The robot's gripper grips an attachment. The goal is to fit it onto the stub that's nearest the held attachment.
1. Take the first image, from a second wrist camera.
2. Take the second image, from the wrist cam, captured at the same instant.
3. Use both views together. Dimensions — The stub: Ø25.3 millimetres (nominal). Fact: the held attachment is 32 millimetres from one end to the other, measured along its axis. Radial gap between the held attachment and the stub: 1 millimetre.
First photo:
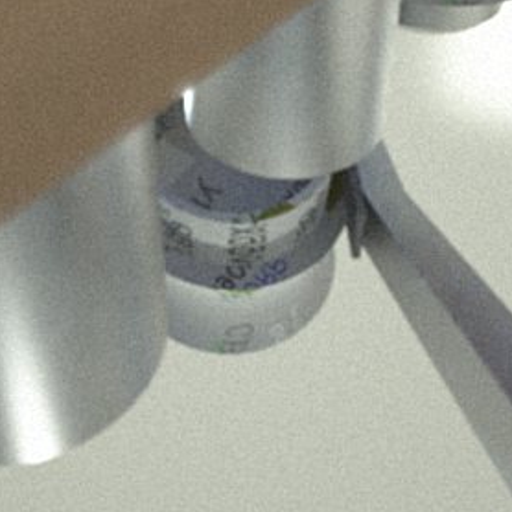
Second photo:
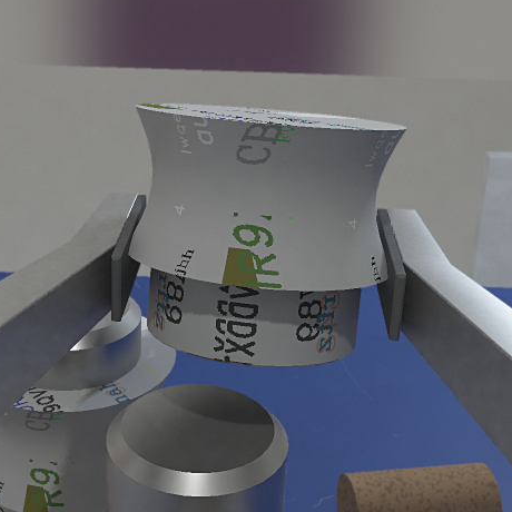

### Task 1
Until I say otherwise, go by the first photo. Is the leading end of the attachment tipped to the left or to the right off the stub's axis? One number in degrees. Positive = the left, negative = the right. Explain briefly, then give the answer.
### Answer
Leading end at (233, 136)
30 mm back along its center line: (228, 246)
If it were straight, that would be at (234, 275)
The difference has a component of 7.0 px to the left
At about 5.79 px/mm, that's 7.0 / 5.79 = 1.2 mm
Its tail end leans asin(1.2 / 30) = 2° that way, so its leading end points to the right
Answer: -2

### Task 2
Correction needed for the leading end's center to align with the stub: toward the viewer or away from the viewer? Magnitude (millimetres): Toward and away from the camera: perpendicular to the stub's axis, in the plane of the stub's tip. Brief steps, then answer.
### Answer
The first photo: leading end at (233, 136), stub at (284, 125)
The second photo: leading end at (250, 333), stub at (197, 425)
Let g be the gap along the axis, d the offset away from the first photo's camera, and s the offset to the right in the first photo
s ≈ -7.0 mm
In the first photo it looks 2.0 mm out along the axis: 0.8 g - 0.6 d - 0.03 s = 2.0
In the second photo it looks 13.2 mm out along the axis: 0.83 g + 0.56 d + 0.01 s = 13.2
Solving: g = 9.5 mm, d = 9.7 mm
Answer: toward, 9.7 mm

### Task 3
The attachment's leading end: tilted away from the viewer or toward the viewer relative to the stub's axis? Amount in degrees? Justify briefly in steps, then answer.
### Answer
Leading end at (233, 136)
30 mm back along its center line: (228, 246)
If it were straight, that would be at (234, 275)
The difference has a component of 26.4 px away from the viewer
At about 4.38 px/mm, that's 26.4 / 4.38 = 6.0 mm
Its tail end leans asin(6.0 / 30) = 12° that way, so its leading end points toward the viewer
Answer: toward, 12°
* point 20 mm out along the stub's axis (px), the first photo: (279, 235)
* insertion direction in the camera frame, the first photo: [-0.01, -0.84, -0.54]
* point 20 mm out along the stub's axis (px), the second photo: (202, 294)
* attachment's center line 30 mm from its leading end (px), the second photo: (268, 126)
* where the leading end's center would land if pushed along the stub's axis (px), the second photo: (247, 390)
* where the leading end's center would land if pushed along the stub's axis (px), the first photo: (233, 83)
